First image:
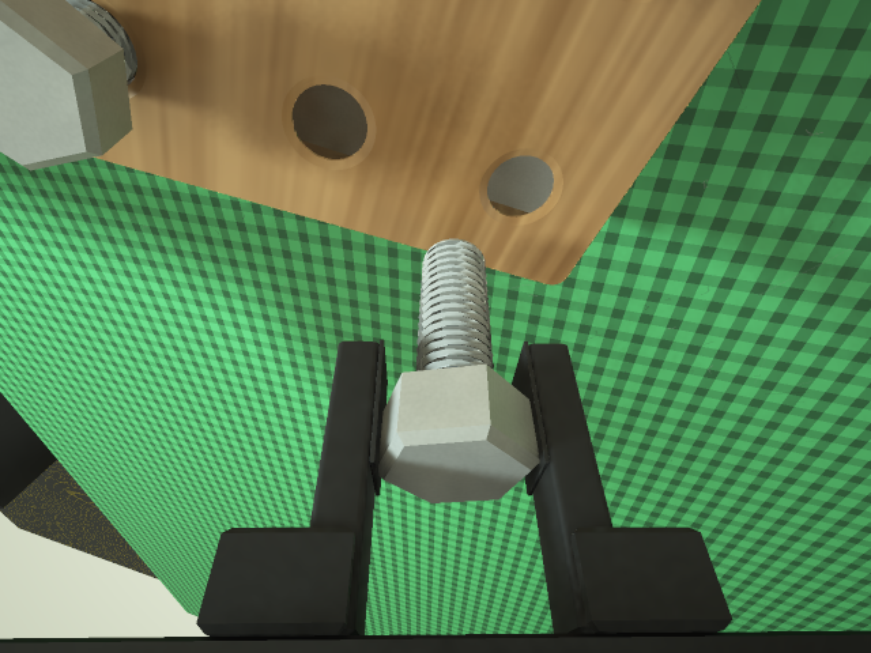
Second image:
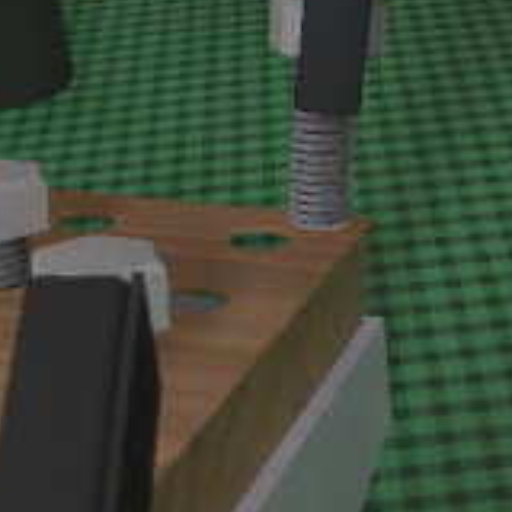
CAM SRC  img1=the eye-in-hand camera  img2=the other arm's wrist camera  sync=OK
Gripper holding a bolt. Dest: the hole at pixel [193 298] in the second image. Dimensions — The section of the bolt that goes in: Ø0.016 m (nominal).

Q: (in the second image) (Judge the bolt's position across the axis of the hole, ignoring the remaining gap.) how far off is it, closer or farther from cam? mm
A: farther, 28.0 mm

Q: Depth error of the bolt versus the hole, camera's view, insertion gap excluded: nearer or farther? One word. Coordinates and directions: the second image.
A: farther

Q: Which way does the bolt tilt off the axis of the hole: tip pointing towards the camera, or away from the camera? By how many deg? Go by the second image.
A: 2° away

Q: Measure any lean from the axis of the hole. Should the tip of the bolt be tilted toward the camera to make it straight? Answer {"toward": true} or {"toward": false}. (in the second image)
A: {"toward": true}

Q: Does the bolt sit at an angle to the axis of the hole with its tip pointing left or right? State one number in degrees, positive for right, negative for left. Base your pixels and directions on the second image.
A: -2

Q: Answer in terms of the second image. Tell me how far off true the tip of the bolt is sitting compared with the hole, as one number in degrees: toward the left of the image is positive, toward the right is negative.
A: 2°

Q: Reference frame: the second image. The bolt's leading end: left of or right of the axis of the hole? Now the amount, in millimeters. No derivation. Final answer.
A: 30.5 mm right

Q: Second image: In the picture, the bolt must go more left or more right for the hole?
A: More left
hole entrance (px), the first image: [329, 126]
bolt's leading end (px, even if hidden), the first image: [453, 262]
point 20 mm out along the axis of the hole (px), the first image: [313, 167]
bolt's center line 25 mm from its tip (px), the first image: [454, 335]
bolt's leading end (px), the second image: [319, 220]
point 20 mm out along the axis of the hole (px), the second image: [190, 215]
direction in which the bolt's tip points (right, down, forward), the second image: [-0.05, 0.94, 0.34]
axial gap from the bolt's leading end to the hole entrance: 9.6 mm
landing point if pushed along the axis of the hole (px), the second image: [319, 256]
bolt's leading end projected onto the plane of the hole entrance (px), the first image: [452, 241]

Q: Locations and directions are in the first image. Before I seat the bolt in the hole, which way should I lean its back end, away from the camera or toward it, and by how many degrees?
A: Toward the camera, by 2 degrees.

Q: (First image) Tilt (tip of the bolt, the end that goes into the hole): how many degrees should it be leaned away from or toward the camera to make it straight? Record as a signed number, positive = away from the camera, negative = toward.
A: 2°
